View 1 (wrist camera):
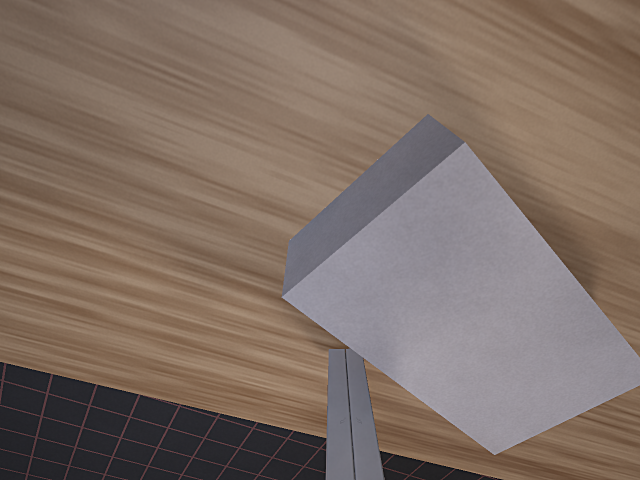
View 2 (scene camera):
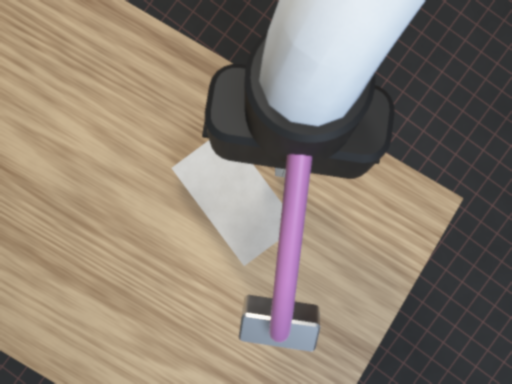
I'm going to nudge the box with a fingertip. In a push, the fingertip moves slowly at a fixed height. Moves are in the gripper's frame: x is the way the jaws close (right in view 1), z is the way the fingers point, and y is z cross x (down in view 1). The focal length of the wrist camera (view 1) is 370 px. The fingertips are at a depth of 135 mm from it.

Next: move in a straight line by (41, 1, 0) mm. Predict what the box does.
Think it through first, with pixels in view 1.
The push goes from (344, 363) to (455, 364).
In view 1, it goes mostly right.
The center of mass is at (465, 306). Projected to the push's height, it's at (459, 294).
The push's line passes below the center of mass.
Pushing right, below the center of mass, turns it counterclockwise.
Answer: It slides, and turns counterclockwise by about 20° (seen from above).
